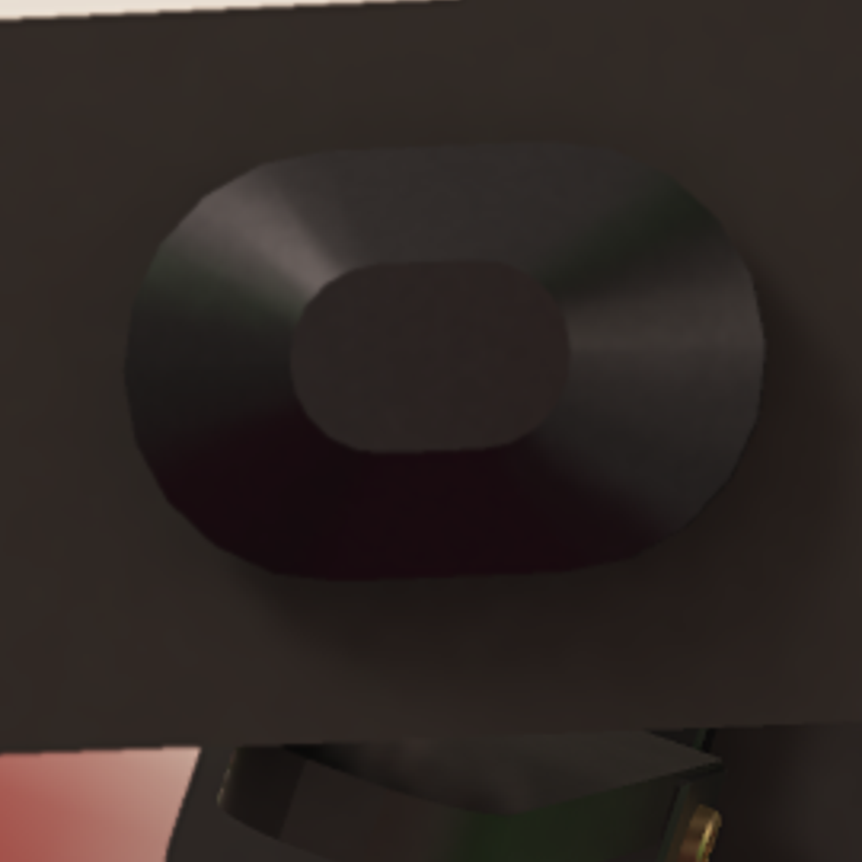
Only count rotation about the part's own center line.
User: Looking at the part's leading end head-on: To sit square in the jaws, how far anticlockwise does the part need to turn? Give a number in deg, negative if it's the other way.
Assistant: -21
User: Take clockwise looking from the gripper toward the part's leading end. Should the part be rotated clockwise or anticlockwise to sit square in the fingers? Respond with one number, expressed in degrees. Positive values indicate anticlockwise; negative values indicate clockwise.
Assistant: 21
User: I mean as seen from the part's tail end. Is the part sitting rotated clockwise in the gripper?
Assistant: Yes
